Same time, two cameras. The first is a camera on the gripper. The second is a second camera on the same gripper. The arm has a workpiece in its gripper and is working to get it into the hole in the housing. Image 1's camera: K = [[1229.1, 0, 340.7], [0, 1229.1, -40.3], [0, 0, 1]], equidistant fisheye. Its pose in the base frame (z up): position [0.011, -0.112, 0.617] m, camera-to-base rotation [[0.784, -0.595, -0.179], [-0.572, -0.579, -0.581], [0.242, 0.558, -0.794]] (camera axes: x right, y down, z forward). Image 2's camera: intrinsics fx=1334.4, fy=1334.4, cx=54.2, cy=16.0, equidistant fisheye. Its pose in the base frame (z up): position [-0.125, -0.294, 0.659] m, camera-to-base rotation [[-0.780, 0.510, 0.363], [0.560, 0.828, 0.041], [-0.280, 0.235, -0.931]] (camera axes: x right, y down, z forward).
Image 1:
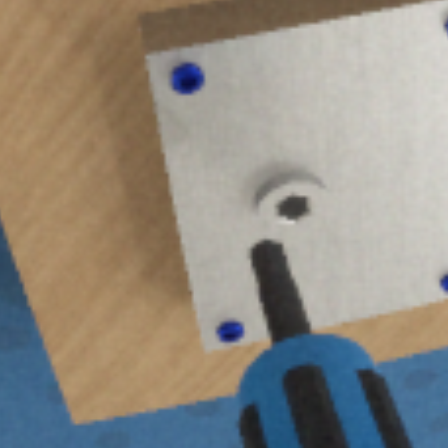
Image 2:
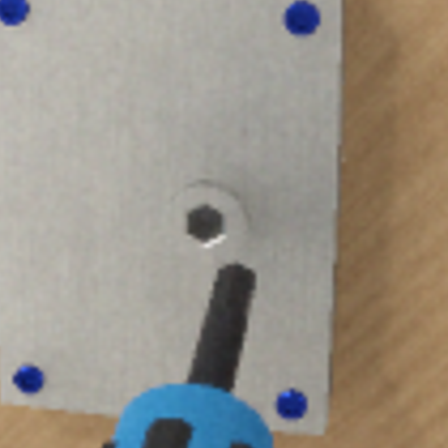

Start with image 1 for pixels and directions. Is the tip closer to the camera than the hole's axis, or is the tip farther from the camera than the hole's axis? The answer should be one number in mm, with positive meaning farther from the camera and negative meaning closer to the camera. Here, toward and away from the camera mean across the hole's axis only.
-3.7
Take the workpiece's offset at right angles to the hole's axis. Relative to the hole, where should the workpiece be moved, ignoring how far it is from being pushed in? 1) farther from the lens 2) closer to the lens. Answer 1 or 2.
1
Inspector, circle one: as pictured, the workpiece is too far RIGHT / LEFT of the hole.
Left
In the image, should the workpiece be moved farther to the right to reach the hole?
Yes
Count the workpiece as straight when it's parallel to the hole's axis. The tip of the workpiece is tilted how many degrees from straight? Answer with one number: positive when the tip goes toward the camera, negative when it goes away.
-13°
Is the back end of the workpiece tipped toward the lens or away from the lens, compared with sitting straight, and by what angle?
Toward the lens, 13°
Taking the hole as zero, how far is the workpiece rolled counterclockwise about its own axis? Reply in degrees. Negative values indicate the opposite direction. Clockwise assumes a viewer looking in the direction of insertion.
0
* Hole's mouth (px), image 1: (293, 209)
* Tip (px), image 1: (265, 252)
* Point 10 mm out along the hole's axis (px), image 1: (306, 253)
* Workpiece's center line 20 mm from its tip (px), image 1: (289, 329)
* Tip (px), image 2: (237, 277)
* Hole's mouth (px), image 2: (204, 225)
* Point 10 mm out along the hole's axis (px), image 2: (192, 252)
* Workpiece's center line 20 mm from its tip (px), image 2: (213, 370)
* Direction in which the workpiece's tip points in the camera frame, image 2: [0.26, -0.45, 0.85]
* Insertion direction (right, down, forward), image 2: [0.28, -0.24, 0.93]
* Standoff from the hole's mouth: 10.7 mm
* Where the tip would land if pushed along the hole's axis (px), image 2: (248, 247)
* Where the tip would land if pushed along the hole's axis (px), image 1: (252, 204)
